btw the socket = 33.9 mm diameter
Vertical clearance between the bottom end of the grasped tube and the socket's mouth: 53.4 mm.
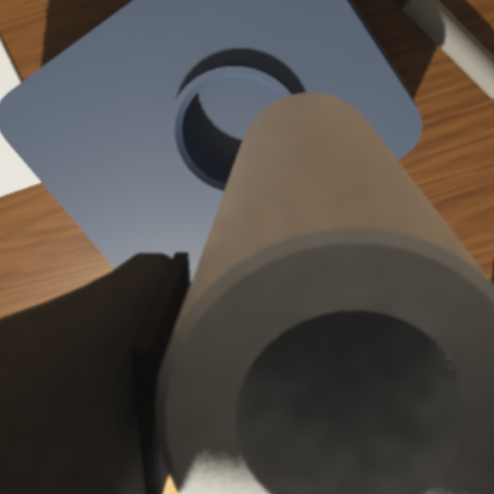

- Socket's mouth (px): (237,134)
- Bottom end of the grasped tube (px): (310,164)
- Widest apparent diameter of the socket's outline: 113 px
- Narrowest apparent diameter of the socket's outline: 107 px
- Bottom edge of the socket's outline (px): (239,187)
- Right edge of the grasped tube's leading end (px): (380,163)
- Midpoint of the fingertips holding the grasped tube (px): (340,318)
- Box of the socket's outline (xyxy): [180, 79, 293, 187]
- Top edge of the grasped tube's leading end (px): (308,92)
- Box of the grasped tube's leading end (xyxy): [238, 92, 380, 232]
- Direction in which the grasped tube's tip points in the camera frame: [-0.07, -0.23, 0.97]
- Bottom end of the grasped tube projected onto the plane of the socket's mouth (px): (314,111)
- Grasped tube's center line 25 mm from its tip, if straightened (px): (307,199)
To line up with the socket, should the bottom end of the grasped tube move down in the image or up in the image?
Down
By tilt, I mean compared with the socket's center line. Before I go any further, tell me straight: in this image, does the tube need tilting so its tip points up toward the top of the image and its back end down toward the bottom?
Yes
